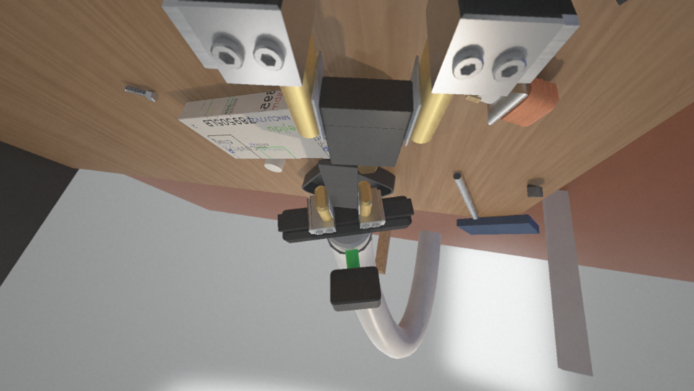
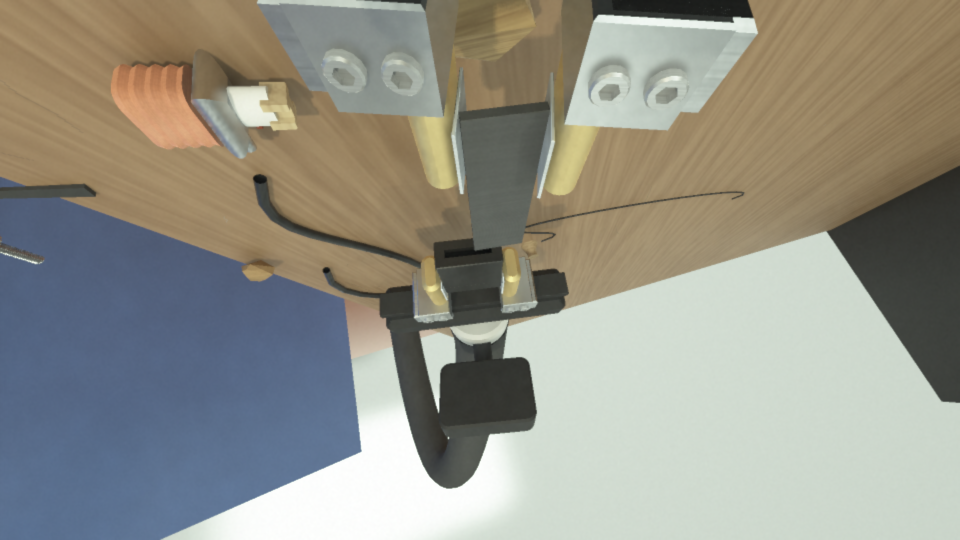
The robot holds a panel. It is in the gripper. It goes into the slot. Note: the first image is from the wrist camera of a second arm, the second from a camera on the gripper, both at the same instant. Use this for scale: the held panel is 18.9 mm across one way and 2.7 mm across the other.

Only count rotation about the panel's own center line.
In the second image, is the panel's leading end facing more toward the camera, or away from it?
away
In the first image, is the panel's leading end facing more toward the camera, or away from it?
toward
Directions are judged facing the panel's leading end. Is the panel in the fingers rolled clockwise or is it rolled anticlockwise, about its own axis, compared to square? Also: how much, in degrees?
clockwise, 13.0 degrees
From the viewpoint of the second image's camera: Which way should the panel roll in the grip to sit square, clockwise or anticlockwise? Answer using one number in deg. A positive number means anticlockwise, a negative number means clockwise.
-13.0
